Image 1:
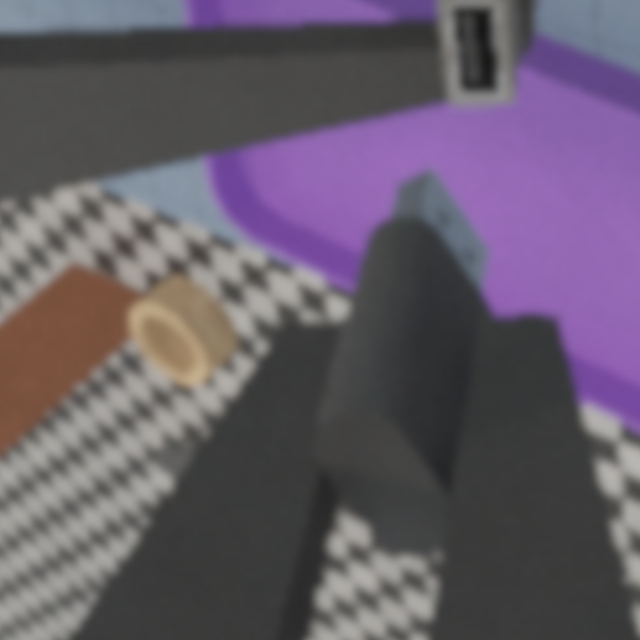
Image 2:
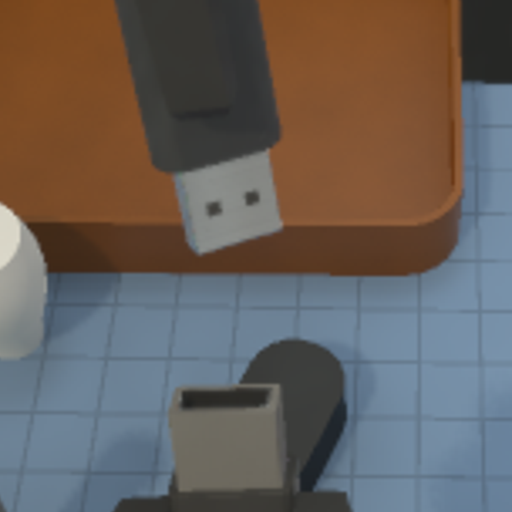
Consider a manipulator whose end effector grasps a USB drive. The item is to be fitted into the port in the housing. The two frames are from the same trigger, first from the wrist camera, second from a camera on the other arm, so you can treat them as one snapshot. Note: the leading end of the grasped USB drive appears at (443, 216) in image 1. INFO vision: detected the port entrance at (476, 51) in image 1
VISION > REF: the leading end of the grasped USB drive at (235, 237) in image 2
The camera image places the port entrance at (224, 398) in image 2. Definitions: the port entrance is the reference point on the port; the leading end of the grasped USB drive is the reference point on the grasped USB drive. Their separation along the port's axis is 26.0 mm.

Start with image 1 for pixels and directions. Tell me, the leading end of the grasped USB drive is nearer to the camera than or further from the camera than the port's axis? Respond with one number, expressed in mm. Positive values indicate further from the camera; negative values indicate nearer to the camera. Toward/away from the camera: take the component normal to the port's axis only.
5
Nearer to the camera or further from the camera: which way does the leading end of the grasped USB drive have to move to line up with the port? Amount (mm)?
Nearer, 5 mm
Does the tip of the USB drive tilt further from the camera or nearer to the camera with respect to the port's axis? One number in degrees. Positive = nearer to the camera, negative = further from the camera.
-5
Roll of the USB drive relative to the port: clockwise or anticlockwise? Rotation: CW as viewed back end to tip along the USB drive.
Anticlockwise
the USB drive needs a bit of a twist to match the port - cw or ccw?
cw
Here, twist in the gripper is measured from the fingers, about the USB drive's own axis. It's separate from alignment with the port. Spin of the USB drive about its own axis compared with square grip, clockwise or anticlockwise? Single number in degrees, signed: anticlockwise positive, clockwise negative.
26
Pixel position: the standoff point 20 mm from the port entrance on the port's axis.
(462, 150)
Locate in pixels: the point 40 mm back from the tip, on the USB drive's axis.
(393, 460)
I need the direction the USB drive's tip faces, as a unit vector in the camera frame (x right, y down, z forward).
[0.01, -0.42, 0.91]
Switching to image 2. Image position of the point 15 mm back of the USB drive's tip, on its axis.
(214, 131)
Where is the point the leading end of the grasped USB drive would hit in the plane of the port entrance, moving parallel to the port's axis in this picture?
(252, 404)
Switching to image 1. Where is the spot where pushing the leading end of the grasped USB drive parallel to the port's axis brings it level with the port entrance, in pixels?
(464, 81)
